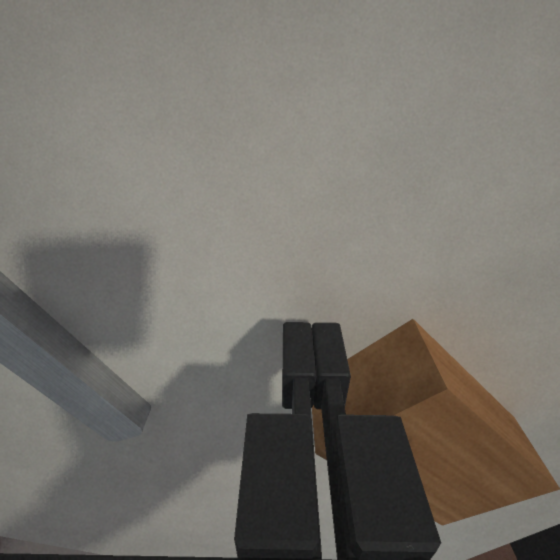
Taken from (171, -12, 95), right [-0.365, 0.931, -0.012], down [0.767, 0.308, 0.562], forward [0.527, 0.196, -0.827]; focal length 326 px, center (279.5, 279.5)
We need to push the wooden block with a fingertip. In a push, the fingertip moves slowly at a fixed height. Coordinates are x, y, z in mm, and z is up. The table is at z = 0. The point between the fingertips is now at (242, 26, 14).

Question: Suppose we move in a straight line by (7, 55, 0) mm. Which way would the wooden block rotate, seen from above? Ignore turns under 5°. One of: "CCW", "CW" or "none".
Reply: CW
